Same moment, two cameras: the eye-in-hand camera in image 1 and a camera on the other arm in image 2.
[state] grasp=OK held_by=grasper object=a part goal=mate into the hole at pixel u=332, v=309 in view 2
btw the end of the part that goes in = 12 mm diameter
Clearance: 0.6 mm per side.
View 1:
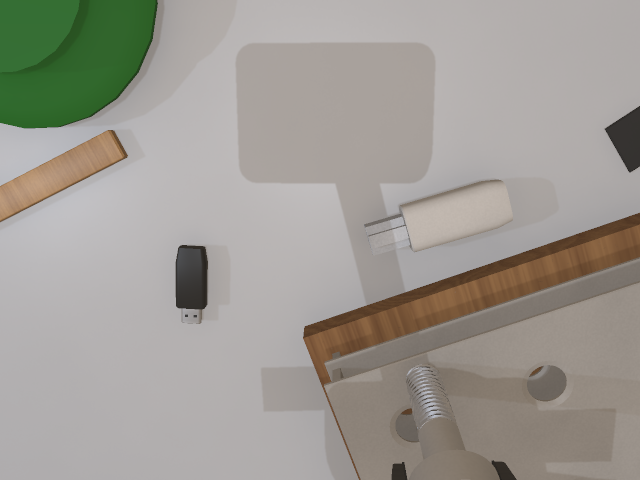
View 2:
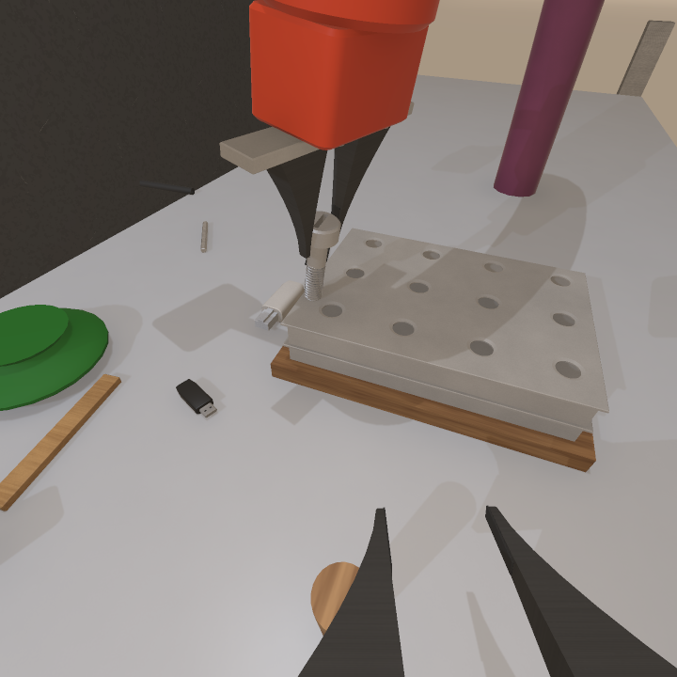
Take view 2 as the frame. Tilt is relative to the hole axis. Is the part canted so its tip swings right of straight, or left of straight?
Left

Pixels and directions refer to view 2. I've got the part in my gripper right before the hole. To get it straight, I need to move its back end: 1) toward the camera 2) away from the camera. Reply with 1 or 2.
2

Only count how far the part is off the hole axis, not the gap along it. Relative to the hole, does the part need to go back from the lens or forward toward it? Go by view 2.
Forward toward the lens, 14 mm.

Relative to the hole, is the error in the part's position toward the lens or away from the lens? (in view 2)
Away from the lens

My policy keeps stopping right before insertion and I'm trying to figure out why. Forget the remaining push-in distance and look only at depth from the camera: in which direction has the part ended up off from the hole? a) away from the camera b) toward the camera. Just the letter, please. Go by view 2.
a

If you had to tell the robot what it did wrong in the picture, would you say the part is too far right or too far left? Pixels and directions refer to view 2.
I'd say it's too far left.

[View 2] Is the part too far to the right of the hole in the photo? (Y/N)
N
